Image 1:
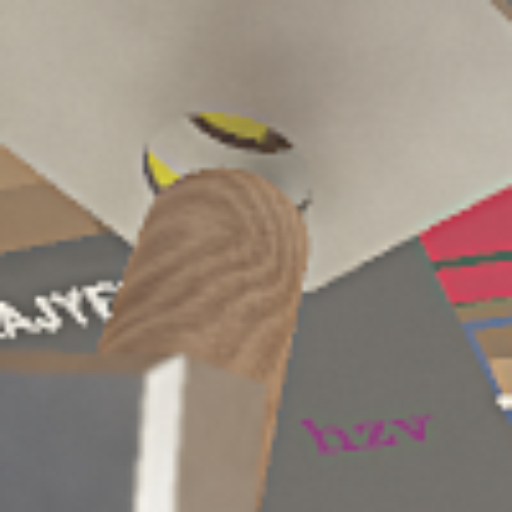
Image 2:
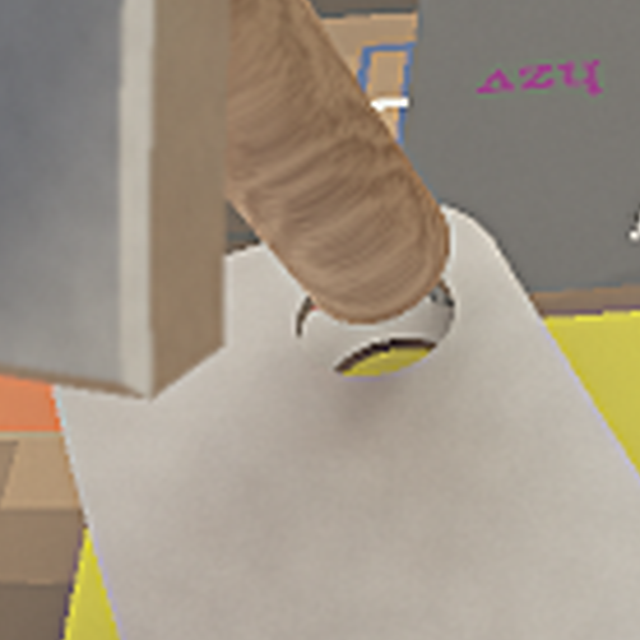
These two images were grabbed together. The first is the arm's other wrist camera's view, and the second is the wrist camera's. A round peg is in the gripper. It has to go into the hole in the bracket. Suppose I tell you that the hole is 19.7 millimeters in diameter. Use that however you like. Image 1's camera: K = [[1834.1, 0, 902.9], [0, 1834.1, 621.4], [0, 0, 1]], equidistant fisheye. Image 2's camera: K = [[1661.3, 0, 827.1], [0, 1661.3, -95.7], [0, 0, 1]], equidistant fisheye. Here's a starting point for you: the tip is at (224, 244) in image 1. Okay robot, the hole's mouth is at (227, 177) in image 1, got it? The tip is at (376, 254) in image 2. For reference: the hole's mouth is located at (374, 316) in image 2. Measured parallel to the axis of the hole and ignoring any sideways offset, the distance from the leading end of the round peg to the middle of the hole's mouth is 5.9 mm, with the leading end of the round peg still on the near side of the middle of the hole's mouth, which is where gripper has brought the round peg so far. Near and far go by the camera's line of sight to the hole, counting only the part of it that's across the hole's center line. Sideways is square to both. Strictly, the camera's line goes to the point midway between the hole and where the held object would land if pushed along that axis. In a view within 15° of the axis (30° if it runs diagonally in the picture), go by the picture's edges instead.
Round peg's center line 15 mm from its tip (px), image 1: (204, 314)
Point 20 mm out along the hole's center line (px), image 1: (187, 311)
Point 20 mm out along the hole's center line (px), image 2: (341, 192)
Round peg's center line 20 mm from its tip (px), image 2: (310, 164)
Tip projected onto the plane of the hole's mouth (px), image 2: (385, 288)
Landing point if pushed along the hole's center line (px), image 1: (235, 206)
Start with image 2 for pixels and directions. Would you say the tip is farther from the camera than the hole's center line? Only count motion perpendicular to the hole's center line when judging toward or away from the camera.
Yes
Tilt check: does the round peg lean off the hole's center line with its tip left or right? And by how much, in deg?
13.9° right
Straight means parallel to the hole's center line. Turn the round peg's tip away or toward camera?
toward
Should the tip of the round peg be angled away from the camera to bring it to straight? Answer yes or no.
no
